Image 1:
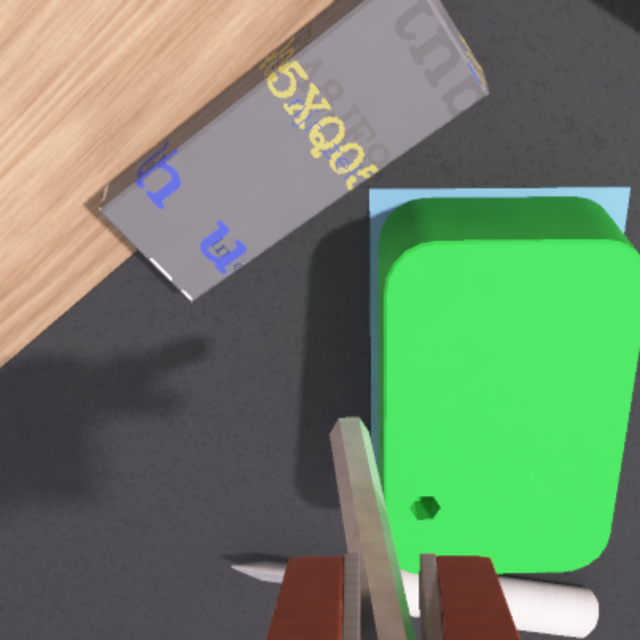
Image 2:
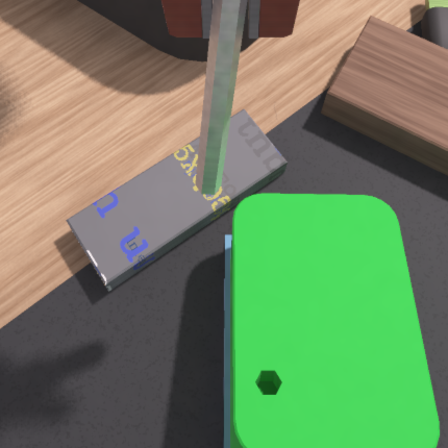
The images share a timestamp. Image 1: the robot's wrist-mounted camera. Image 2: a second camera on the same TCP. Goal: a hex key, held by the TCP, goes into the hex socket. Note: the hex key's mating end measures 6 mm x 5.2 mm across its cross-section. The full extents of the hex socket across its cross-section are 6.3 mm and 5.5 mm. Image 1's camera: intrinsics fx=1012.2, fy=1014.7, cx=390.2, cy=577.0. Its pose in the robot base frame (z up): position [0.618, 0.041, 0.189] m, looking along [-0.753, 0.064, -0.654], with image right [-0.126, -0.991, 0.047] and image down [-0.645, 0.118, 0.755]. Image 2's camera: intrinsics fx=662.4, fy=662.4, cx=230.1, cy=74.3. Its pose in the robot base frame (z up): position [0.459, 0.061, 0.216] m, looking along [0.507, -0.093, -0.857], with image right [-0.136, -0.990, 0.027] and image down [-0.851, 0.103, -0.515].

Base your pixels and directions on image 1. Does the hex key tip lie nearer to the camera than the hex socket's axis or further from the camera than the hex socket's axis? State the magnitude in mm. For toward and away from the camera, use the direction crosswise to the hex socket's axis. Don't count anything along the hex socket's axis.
Nearer, 34 mm
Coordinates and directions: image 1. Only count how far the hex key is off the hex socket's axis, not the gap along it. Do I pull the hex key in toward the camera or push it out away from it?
Push it out away from the camera, 34 mm.
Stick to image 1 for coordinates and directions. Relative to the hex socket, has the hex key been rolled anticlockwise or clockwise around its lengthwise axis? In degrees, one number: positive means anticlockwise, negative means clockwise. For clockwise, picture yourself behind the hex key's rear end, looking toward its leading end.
0
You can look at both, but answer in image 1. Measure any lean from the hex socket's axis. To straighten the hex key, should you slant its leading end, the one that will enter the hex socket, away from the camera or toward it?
toward
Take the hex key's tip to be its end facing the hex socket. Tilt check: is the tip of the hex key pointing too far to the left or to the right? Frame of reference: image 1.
left
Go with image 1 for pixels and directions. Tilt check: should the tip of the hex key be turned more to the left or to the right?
right
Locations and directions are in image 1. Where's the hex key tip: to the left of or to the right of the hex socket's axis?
Left
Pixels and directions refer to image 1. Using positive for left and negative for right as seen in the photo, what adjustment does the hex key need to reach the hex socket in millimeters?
-12 mm
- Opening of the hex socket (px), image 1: [425, 508]
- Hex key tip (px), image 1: [349, 432]
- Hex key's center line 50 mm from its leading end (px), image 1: [385, 625]
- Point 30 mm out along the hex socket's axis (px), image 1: [438, 599]
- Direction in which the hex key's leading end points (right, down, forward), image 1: [-0.12, -0.55, 0.82]
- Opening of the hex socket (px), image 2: [268, 382]
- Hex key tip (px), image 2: [208, 186]
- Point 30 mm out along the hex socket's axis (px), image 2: [279, 327]
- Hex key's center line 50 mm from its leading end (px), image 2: [227, 19]
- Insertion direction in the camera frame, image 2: [-0.03, 0.70, 0.72]
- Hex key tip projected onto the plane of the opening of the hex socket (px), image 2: [207, 252]
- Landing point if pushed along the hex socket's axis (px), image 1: [346, 351]
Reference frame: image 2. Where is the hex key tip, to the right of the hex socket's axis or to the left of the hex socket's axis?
Left
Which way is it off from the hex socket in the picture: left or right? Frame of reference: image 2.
Left
